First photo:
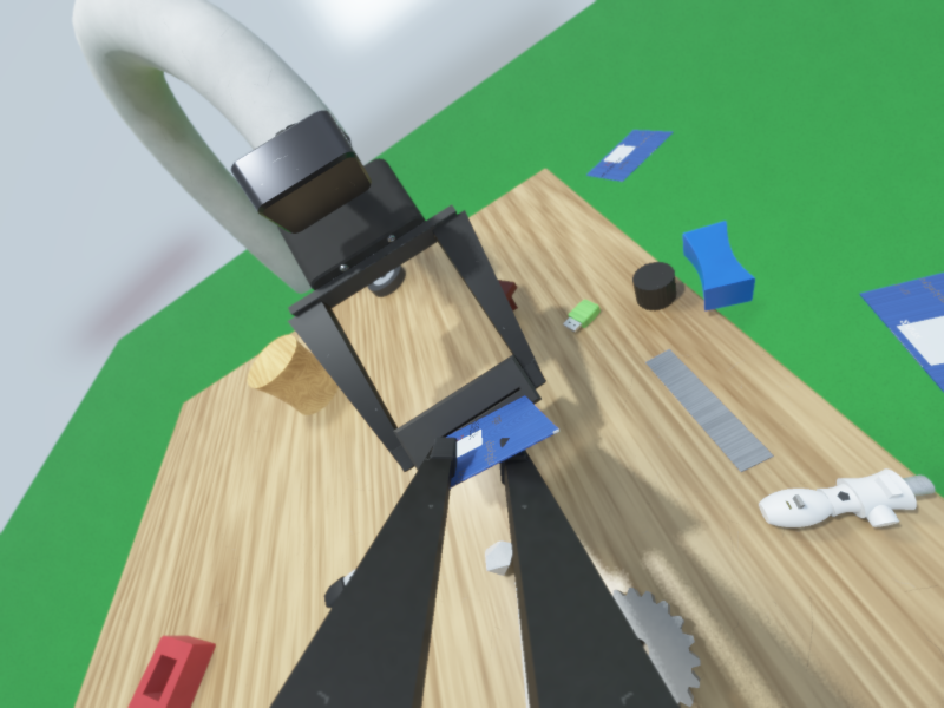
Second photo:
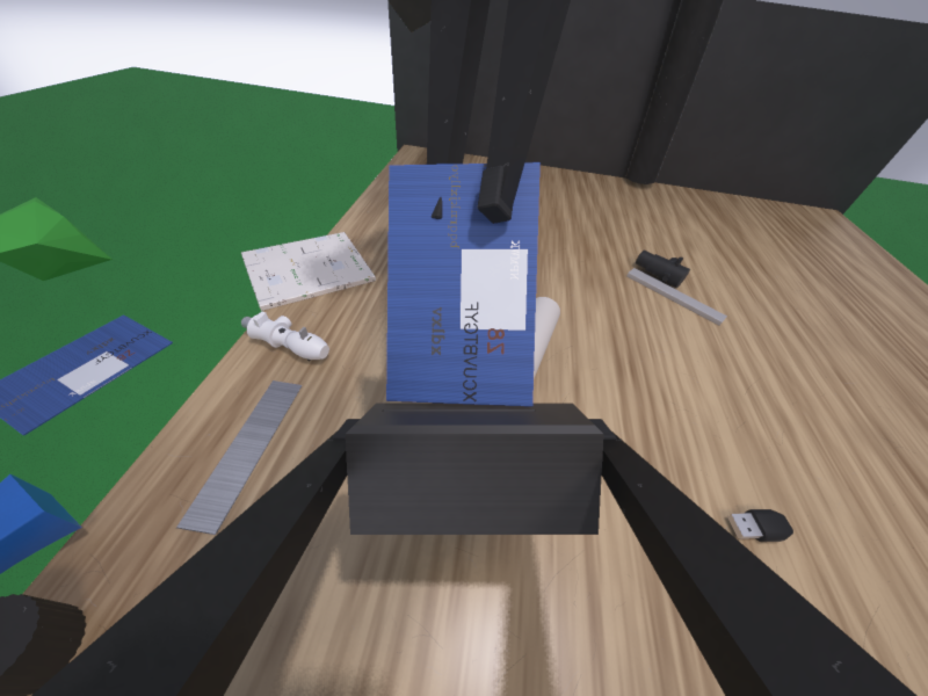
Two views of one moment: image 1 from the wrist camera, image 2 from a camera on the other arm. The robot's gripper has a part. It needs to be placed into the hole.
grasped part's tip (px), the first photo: [481, 419]
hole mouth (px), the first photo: [478, 414]
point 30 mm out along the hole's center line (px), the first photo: [476, 420]
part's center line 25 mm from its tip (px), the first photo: [482, 428]
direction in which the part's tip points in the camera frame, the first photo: [-0.01, -0.03, 1.00]
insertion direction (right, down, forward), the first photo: [0.02, 0.06, 1.00]
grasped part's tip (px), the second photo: [458, 403]
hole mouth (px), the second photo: [458, 410]
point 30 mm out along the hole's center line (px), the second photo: [458, 327]
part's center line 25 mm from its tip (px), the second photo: [459, 335]
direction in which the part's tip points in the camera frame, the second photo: [-0.02, 1.00, 0.04]
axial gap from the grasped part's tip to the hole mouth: 2 mm
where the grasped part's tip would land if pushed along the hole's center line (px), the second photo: [458, 408]
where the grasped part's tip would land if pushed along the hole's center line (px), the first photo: [481, 418]
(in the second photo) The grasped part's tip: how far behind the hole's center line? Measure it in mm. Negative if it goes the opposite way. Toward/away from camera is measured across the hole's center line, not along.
+3
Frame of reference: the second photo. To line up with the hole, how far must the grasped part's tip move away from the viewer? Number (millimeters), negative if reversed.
-3
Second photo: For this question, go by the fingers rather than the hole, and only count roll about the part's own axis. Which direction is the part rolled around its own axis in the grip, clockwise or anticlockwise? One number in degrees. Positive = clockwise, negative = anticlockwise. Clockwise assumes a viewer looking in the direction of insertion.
-28
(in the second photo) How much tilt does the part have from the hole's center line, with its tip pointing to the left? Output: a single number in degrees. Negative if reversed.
+2
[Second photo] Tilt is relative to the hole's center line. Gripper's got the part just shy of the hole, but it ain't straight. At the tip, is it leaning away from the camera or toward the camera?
Toward
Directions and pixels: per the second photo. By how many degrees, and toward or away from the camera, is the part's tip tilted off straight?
5 degrees, toward the camera.
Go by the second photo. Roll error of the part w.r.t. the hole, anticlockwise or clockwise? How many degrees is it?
5 deg clockwise
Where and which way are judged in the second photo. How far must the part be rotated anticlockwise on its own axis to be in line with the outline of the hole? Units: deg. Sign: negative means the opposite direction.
+5
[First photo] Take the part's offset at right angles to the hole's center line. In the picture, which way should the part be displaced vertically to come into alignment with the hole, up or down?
Up
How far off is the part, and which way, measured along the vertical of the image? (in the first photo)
2 mm toward the bottom
